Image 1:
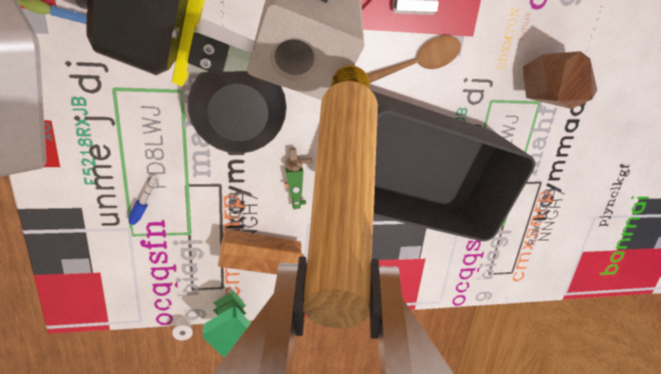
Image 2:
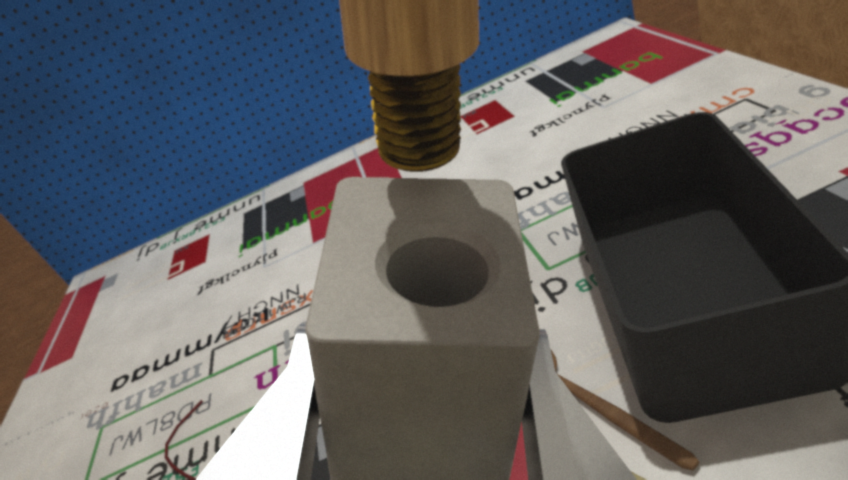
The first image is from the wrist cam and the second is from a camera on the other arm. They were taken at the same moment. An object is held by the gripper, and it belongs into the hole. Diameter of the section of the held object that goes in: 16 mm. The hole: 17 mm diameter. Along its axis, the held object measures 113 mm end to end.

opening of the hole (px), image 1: (294, 59)
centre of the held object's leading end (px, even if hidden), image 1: (350, 81)
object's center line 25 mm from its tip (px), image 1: (348, 112)
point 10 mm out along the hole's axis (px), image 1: (292, 72)
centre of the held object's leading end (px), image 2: (419, 148)
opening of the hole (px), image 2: (437, 261)
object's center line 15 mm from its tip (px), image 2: (414, 75)
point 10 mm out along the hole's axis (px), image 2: (439, 212)
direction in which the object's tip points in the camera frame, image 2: [0.06, 0.71, 0.70]
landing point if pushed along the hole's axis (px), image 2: (418, 178)
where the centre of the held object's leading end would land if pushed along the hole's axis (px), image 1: (350, 73)
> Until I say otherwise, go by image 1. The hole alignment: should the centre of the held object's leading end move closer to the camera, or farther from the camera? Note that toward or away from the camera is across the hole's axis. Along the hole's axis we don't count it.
closer
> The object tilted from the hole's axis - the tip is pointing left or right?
right
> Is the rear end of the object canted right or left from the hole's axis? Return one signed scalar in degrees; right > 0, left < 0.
-3
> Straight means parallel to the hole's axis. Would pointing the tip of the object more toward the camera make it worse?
No
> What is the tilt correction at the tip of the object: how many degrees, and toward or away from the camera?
5° toward the camera
